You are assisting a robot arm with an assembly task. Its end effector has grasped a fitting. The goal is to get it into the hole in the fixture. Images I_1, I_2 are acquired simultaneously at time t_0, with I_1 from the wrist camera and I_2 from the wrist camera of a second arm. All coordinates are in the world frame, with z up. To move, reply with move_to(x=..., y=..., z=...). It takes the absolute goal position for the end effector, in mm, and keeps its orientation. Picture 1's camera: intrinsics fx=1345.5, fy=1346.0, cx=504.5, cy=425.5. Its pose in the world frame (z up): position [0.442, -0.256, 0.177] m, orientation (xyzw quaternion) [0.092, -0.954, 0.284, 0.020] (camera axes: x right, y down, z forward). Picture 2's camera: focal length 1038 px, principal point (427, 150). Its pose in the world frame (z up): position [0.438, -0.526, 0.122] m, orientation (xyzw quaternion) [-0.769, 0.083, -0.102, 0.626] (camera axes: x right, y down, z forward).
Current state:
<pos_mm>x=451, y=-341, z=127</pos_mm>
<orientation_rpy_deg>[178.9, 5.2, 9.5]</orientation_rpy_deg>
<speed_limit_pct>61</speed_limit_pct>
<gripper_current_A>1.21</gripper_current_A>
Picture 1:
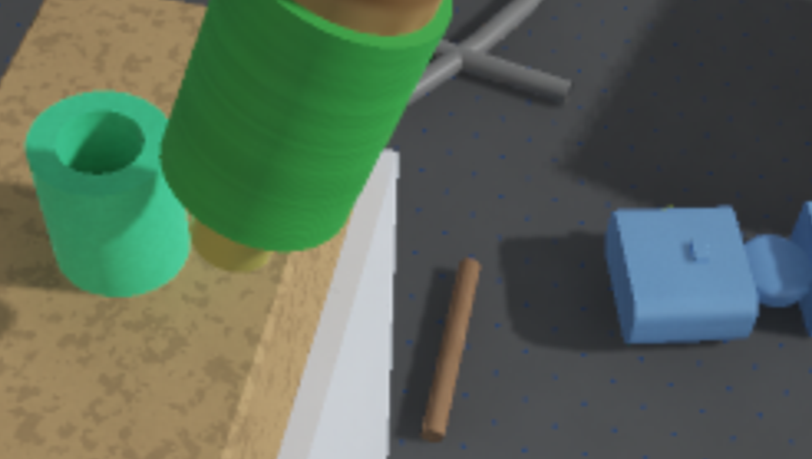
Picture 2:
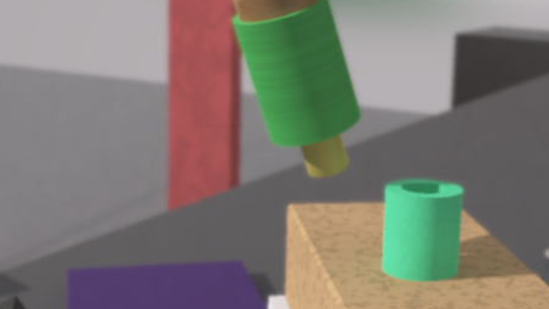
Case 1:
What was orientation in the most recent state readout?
[178.9, 5.2, 9.5]
